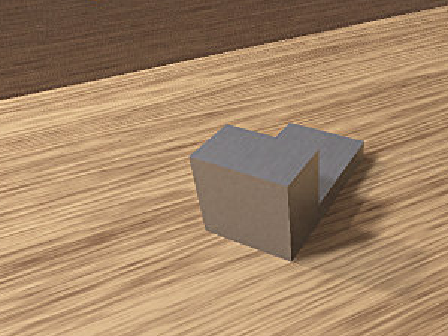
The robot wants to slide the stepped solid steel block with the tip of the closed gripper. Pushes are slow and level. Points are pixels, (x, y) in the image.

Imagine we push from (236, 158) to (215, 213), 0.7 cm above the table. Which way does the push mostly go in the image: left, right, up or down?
down

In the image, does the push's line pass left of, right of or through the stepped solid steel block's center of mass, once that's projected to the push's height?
Left of it

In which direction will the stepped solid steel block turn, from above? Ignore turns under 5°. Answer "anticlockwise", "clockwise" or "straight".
anticlockwise
